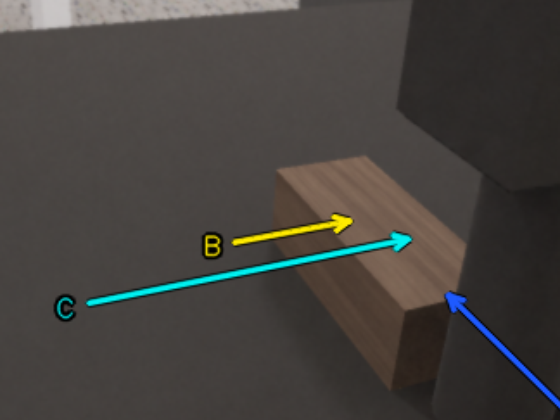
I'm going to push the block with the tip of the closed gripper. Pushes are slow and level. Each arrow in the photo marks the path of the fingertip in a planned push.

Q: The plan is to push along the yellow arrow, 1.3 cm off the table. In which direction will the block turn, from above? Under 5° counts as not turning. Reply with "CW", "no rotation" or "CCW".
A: CW
